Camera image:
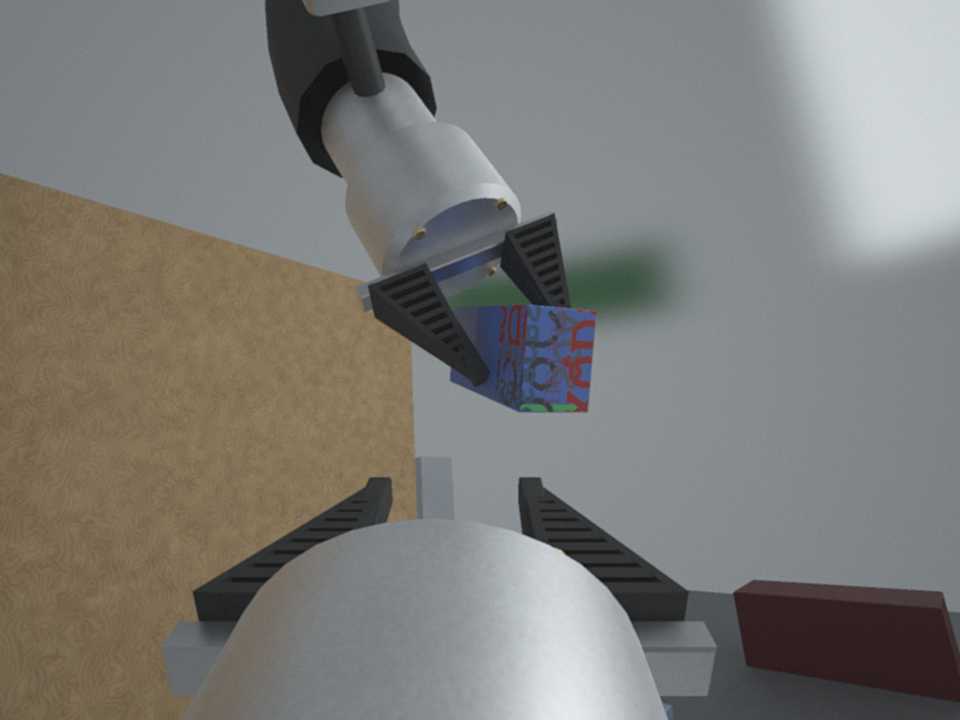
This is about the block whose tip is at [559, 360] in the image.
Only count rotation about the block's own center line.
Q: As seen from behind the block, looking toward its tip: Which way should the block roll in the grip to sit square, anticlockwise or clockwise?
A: clockwise
